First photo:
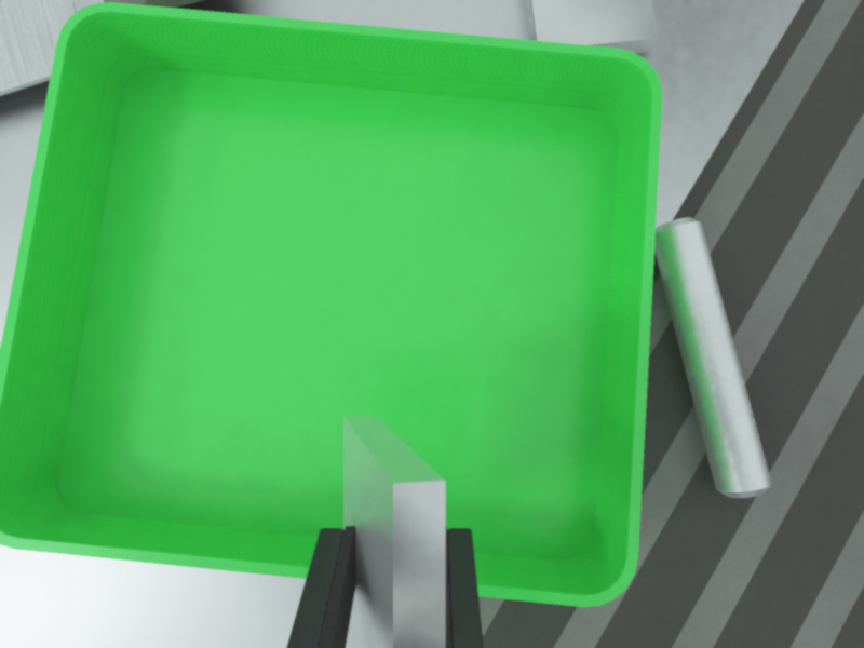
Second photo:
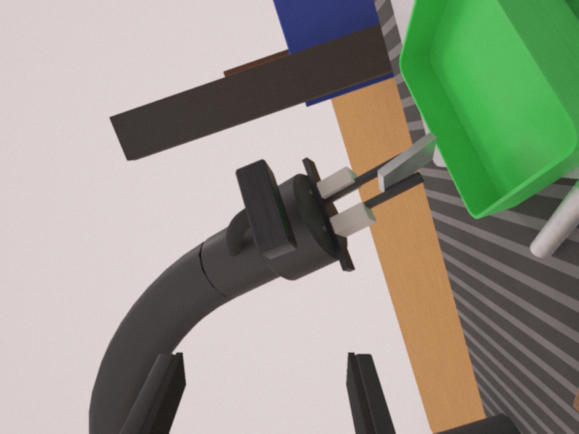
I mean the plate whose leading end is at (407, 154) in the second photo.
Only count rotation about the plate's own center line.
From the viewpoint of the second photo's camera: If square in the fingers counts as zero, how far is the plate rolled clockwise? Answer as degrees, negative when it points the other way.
-16
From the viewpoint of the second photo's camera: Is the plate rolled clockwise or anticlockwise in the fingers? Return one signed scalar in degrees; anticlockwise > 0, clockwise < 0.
+16
